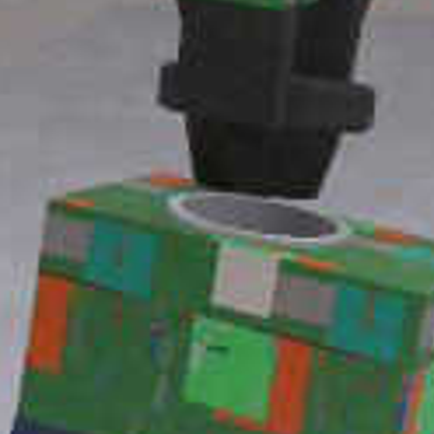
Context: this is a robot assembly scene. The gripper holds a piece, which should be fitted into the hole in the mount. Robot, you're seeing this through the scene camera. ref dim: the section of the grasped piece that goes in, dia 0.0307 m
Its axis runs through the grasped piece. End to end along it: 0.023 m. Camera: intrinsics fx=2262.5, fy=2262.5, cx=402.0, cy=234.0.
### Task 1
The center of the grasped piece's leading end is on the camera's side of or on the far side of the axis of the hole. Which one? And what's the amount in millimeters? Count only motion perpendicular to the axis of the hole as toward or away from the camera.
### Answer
Unclear from this view: probably between 7.0 mm to the camera's side and 8.0 mm to the far side. I'd look again from closer, or from another side.
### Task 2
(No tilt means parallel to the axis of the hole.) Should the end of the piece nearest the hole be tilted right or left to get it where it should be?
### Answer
left
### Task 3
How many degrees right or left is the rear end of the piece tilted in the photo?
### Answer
3° left.
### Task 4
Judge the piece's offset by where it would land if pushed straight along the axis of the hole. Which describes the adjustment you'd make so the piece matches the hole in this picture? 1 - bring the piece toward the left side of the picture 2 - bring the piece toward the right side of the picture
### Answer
2
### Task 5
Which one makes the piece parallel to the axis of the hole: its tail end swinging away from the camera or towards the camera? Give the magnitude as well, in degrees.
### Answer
6° towards
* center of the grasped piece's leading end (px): (256, 190)
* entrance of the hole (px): (260, 216)
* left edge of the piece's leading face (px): (194, 182)
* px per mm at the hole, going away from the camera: 1.0
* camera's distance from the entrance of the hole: 44.8 cm
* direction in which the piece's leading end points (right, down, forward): [-0.12, 0.99, 0.11]
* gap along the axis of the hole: 4.2 mm
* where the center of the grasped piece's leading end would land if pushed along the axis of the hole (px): (252, 210)
